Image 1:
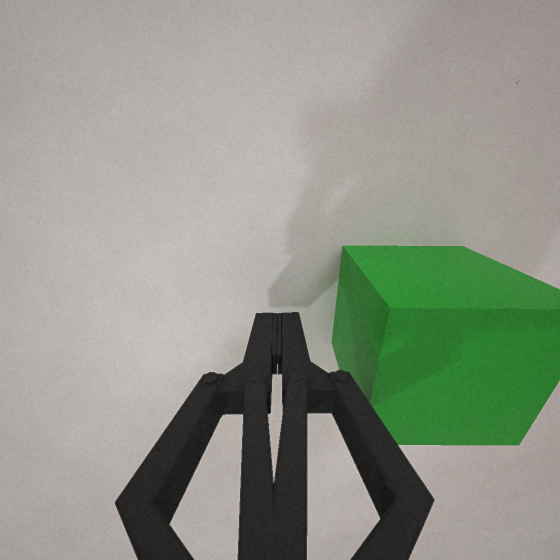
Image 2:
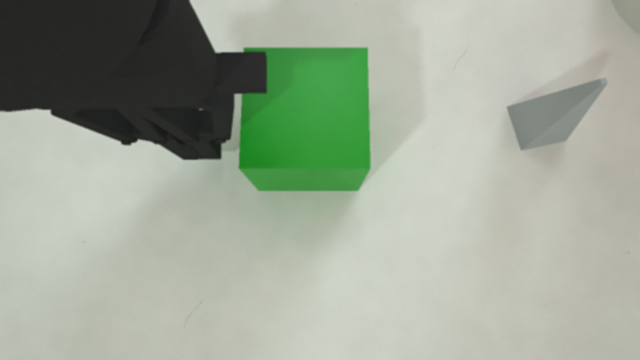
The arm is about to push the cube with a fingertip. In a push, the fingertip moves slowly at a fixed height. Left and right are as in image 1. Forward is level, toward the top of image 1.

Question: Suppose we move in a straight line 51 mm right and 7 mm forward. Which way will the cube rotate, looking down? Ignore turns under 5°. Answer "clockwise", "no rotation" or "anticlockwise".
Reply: no rotation
